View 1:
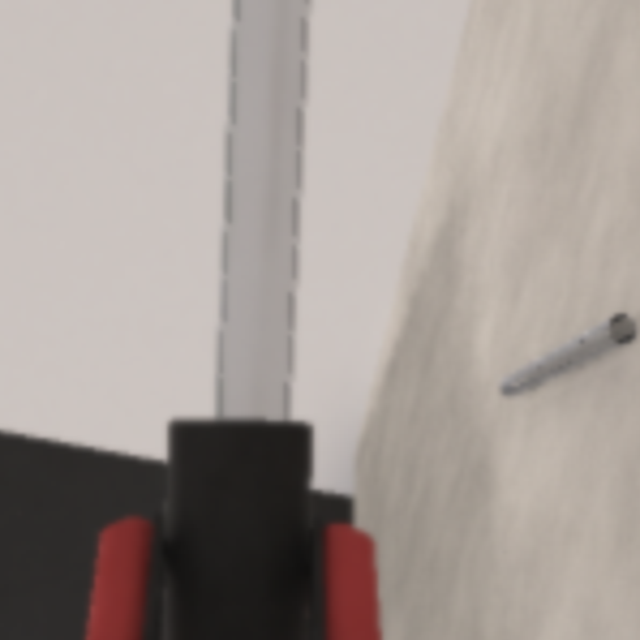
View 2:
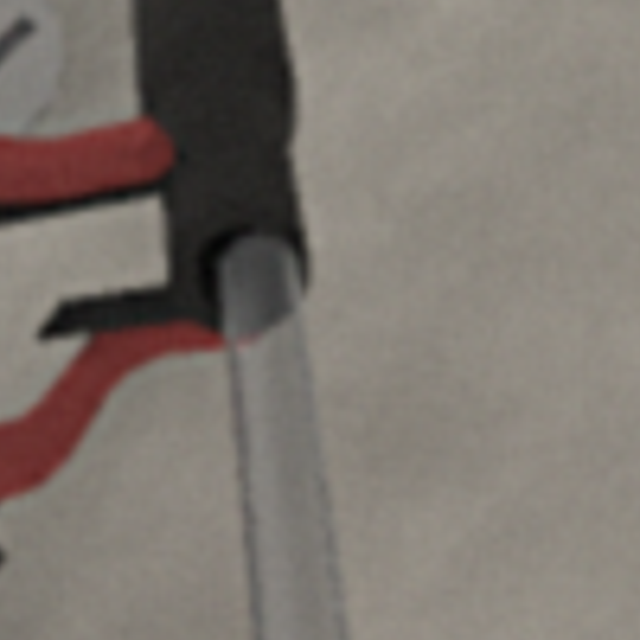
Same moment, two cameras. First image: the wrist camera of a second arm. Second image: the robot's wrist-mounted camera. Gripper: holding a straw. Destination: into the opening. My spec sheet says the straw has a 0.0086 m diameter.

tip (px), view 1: (252, 419)
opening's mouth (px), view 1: (241, 421)
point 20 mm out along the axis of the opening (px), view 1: (246, 237)
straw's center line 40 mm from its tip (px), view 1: (269, 52)
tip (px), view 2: (258, 272)
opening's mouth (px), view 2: (239, 270)
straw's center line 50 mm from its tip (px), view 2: (288, 530)
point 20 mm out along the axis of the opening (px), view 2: (250, 359)
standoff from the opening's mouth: 0 mm
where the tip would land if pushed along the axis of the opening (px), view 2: (258, 271)
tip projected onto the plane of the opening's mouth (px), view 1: (252, 421)
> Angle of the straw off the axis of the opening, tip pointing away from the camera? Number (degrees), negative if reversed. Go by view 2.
-1.3
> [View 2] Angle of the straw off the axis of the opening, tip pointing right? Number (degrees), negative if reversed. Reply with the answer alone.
+0.6
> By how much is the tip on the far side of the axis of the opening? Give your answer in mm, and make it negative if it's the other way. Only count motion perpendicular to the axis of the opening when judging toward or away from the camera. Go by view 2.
0
